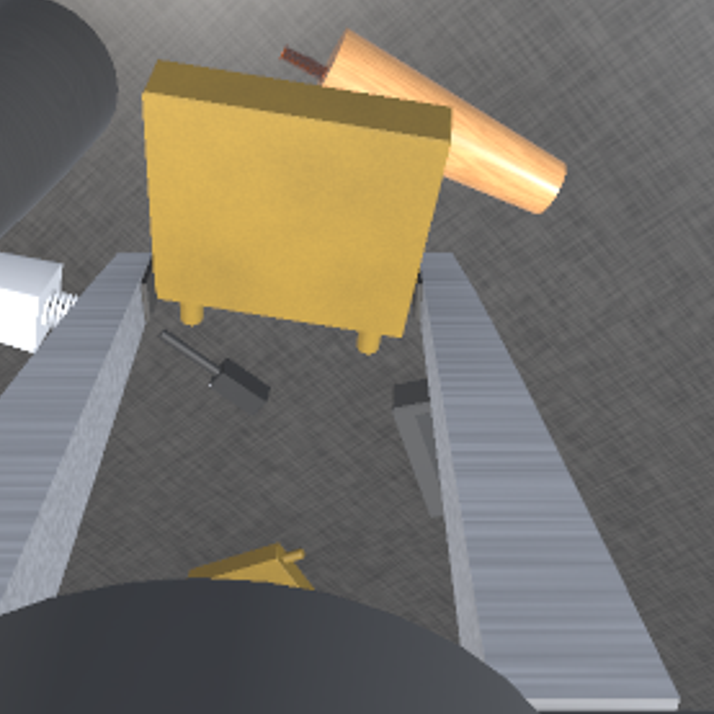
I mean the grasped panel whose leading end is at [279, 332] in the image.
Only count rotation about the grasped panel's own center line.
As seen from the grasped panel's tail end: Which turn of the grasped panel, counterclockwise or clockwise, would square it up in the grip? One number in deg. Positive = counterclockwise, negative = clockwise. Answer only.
+7
